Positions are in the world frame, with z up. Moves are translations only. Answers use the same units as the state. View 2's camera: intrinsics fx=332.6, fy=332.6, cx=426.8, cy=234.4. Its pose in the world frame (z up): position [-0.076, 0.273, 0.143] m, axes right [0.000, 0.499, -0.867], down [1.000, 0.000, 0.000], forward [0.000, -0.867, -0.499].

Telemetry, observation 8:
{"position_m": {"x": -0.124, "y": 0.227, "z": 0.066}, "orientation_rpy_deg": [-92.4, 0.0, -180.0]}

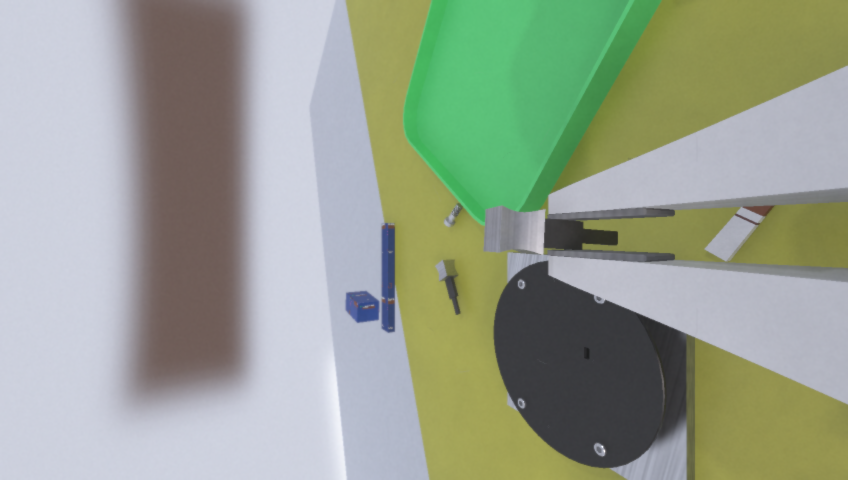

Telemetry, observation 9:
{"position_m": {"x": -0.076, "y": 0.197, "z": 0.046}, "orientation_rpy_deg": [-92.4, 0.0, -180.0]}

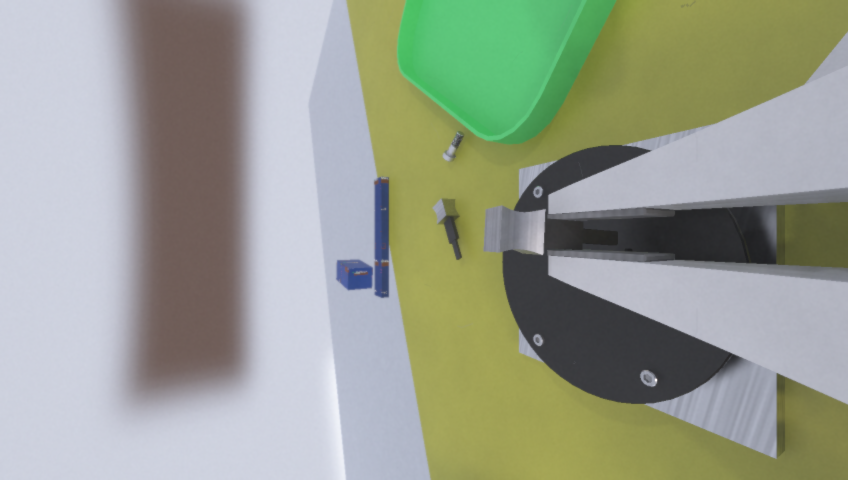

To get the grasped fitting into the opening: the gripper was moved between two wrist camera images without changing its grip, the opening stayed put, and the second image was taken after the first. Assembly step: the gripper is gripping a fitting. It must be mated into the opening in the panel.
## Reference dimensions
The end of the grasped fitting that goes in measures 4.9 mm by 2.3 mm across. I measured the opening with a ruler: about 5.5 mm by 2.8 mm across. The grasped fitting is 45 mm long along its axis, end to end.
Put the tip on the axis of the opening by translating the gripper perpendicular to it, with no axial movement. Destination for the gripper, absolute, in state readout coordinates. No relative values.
{"x": -0.070, "y": 0.196, "z": 0.046}

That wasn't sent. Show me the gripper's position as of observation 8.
{"x": -0.124, "y": 0.227, "z": 0.066}
